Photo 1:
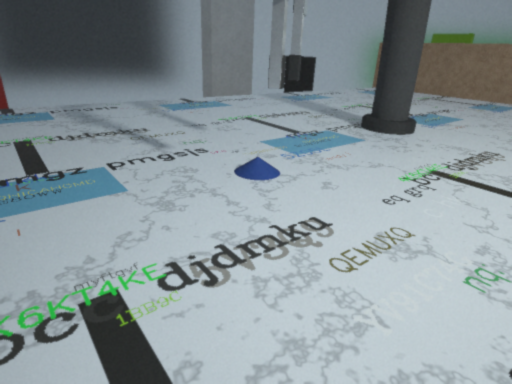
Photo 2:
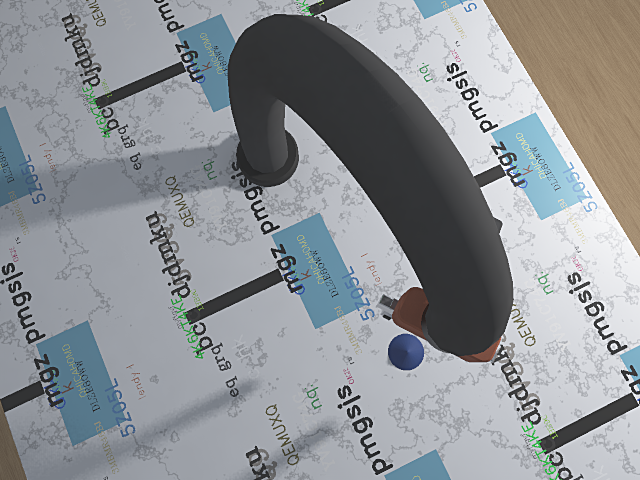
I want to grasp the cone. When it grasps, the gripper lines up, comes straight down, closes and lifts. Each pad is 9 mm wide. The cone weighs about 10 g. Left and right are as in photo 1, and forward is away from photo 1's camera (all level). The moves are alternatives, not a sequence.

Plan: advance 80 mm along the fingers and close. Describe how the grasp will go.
The fingers miss it, and close on air.

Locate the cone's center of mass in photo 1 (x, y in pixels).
(257, 168)

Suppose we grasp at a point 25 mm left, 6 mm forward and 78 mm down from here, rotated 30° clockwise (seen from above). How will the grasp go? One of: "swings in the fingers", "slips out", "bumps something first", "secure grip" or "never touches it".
slips out
